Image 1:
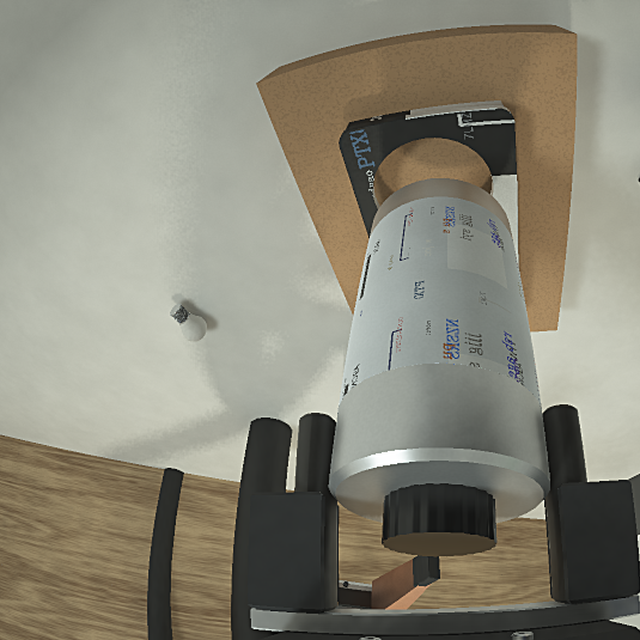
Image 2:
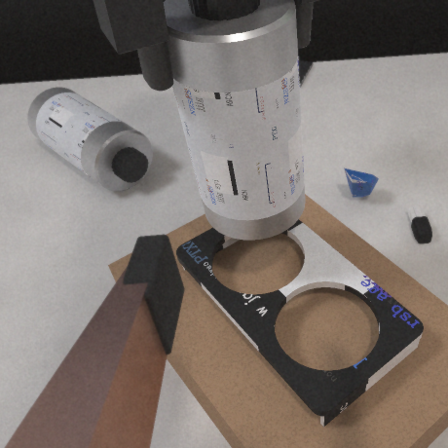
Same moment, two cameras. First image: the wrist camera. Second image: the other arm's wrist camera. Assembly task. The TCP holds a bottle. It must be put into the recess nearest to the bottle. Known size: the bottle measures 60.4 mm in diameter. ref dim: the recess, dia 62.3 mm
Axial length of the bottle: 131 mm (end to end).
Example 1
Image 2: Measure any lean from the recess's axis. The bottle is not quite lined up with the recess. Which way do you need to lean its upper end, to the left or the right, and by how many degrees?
To the right, 2°
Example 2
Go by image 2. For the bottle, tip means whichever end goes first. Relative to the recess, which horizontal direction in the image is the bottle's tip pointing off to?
Right
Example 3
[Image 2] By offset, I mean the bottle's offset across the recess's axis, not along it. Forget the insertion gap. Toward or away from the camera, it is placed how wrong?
Too far away from the camera
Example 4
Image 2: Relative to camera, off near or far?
Far
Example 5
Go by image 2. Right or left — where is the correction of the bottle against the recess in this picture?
Left
